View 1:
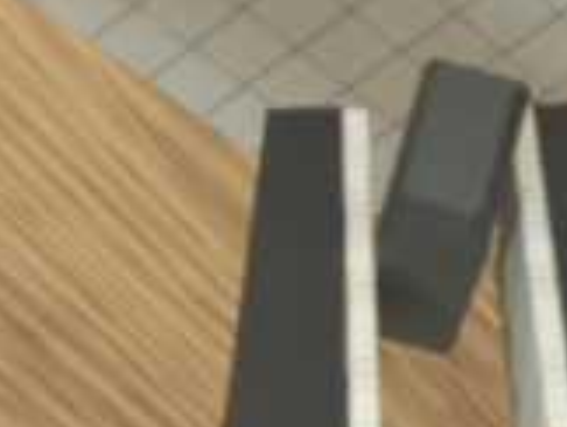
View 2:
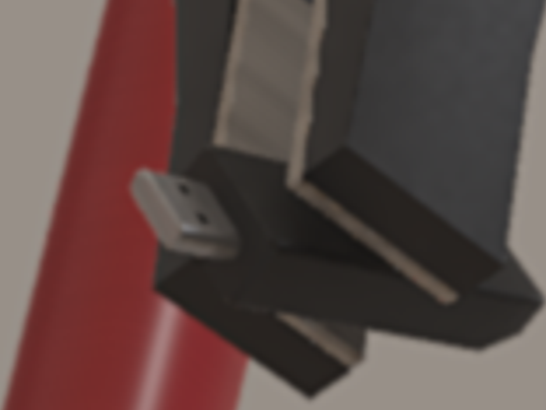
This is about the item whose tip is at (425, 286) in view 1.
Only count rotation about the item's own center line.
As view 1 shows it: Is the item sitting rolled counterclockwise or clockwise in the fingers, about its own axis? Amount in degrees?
Clockwise, 17.4°
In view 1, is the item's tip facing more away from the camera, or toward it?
Away
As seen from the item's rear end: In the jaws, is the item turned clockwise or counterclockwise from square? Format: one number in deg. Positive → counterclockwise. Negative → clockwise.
-17.4
